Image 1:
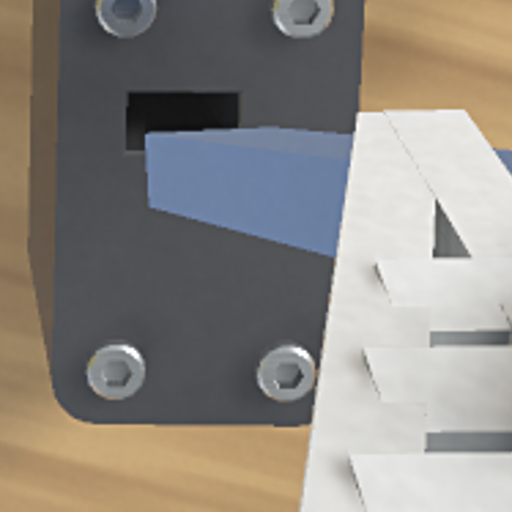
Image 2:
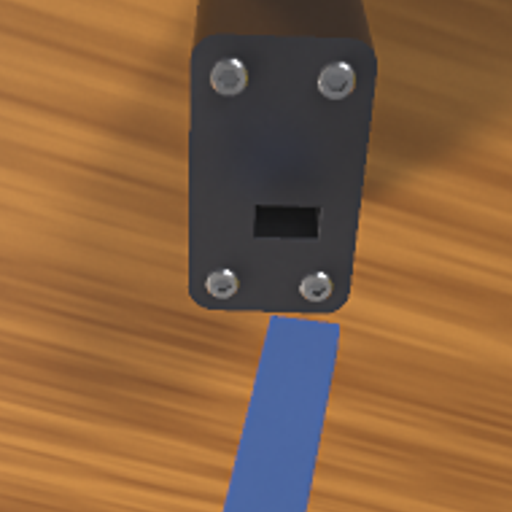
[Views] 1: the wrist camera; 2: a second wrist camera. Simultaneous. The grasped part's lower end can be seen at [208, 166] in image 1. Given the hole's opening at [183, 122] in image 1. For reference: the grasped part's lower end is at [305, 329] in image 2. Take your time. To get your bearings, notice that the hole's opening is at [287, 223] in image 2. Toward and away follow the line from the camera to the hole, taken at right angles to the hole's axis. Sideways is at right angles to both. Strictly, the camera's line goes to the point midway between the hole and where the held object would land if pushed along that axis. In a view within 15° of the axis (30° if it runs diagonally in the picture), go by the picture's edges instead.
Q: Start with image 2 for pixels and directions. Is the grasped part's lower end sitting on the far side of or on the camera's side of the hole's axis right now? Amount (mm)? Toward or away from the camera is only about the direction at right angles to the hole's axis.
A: Far side, 4.2 mm

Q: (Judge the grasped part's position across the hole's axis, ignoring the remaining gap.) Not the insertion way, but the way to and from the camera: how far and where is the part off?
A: 4.2 mm too far from the camera

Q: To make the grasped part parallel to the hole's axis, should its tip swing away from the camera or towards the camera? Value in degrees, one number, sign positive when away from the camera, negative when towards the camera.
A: 14

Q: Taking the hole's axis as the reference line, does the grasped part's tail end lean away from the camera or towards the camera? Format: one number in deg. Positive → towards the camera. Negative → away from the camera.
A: -14

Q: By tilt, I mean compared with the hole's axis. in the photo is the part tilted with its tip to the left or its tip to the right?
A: right

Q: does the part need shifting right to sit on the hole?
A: no

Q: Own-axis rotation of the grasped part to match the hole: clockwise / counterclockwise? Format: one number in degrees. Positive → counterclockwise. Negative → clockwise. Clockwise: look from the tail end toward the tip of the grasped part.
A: -2

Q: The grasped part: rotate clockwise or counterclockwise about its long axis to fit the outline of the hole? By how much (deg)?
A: Clockwise, 2°
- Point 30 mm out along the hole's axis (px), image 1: [257, 256]
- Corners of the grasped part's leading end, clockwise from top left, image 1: [151, 141], [261, 136], [264, 190], [154, 196]
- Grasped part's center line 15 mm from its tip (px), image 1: [295, 181]
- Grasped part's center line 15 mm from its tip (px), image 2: [286, 413]
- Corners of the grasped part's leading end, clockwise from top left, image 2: [276, 315], [335, 323], [334, 342], [275, 334]
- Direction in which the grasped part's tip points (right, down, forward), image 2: [0.21, -0.81, 0.55]
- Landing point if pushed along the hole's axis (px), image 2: [300, 247]
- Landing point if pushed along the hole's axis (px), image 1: [158, 77]
